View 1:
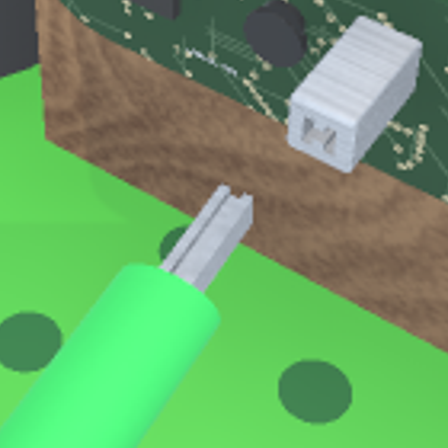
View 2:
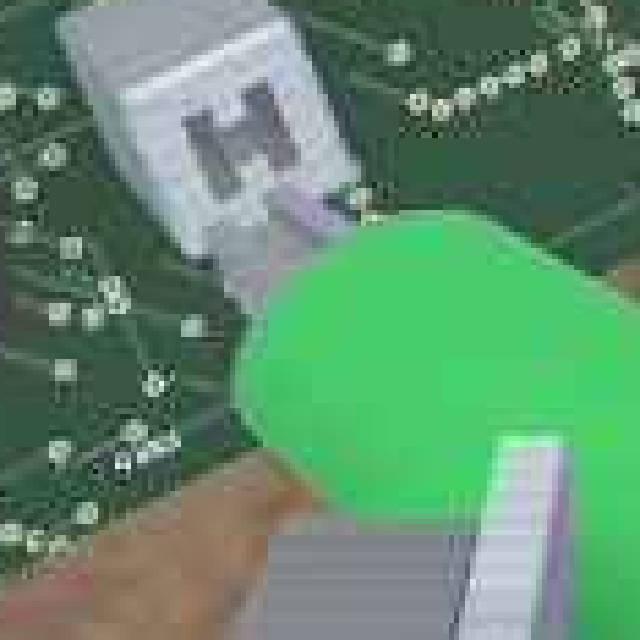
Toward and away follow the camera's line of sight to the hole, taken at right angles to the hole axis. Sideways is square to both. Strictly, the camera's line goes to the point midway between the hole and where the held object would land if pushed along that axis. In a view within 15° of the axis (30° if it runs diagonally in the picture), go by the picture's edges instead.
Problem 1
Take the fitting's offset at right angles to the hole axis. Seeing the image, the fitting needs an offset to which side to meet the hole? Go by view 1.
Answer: The right
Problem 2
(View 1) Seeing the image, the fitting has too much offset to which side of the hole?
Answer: The left
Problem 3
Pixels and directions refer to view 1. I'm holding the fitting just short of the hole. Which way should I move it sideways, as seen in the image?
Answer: Right.
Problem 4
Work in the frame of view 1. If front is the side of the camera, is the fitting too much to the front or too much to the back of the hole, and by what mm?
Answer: Too much to the back, 0.8 mm.
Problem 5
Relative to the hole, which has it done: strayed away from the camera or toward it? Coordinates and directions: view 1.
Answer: away
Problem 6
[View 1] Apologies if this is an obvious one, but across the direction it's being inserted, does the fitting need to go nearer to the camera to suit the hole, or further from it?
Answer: nearer
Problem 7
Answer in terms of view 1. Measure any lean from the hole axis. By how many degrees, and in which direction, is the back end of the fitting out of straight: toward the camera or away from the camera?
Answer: 3°, toward the camera
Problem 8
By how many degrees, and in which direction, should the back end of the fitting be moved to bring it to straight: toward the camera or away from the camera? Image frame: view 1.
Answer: 3°, away from the camera
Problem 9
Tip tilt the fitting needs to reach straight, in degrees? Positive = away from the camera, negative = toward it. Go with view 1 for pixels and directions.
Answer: -3°
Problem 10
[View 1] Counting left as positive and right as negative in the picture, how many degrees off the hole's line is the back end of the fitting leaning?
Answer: -3°
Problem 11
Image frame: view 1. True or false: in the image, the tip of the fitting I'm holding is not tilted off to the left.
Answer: False
